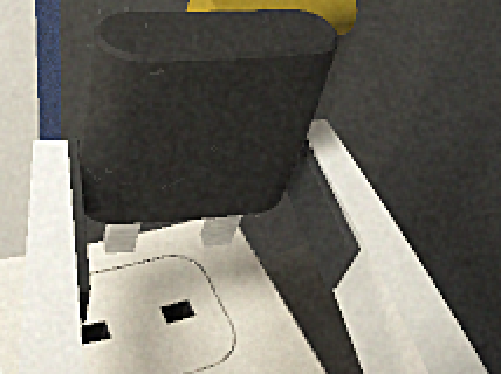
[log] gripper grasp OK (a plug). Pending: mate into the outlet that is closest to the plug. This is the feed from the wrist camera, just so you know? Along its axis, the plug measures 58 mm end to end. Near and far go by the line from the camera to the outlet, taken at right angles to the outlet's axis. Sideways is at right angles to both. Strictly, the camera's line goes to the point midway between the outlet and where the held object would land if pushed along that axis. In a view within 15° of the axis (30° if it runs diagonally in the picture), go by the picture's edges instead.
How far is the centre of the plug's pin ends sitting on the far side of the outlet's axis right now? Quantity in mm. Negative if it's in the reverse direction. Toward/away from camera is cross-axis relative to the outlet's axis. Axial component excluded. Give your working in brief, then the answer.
Leading end at (167, 244), outlet at (136, 322)
Gap along the axis ≈ 28.3 mm
Pushed straight in, it lands at (150, 303)
Its miss has a component of 21.5 px further from the camera
Scale that way ≈ 3.27 px/mm
Offset = 21.5 / 3.27 = 6.6 mm
Final answer: 6.6
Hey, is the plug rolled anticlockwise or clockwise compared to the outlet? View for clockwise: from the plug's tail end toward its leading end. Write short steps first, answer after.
Across its leading end, its midline runs from (103, 247) to (228, 238)
Matched to the outlet, that would run from (106, 257) to (224, 229)
So it's rolled about 11° clockwise
Final answer: Clockwise
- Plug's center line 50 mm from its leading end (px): (215, 68)
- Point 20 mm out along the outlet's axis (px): (147, 284)
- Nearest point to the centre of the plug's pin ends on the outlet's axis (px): (152, 265)
